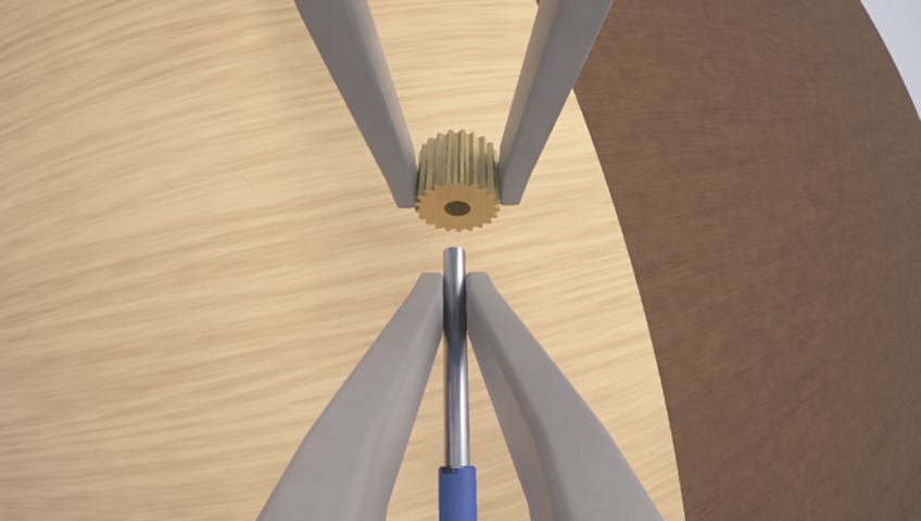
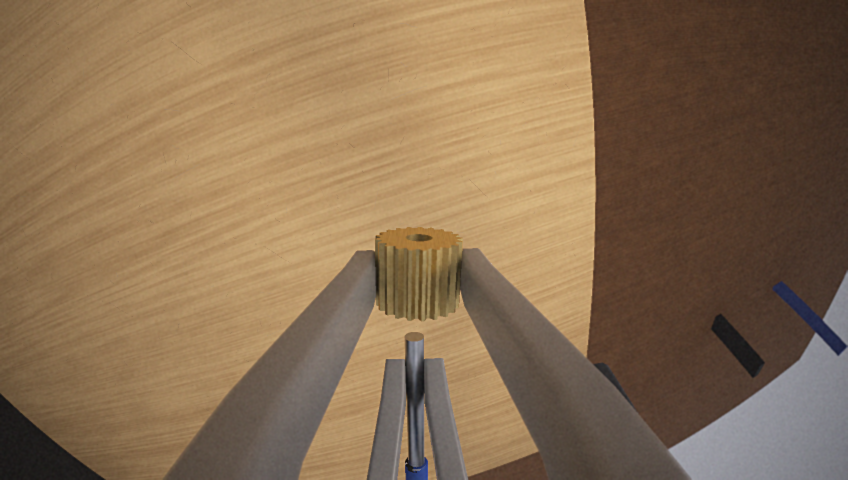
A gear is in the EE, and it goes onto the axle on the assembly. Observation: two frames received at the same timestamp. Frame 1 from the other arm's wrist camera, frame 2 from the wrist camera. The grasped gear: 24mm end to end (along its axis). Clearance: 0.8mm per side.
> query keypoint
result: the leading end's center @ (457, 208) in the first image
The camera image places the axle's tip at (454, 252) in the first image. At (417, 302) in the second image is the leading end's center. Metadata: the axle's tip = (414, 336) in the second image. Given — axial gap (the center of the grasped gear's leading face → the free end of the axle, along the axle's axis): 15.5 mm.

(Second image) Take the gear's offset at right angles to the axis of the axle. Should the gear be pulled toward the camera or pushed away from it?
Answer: pushed
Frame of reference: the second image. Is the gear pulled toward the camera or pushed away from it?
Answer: pulled
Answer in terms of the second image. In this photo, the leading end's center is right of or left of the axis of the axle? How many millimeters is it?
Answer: Right, 1.3 mm
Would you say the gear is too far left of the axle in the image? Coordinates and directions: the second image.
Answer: No
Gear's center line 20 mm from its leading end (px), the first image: (458, 164)
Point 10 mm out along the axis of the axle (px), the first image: (453, 226)
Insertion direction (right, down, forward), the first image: [0.02, 0.88, -0.47]
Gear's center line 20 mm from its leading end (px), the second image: (418, 248)
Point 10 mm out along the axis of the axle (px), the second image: (413, 312)
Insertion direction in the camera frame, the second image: [0.00, 0.96, 0.29]
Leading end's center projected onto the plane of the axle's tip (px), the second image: (417, 340)
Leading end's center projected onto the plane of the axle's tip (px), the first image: (458, 248)
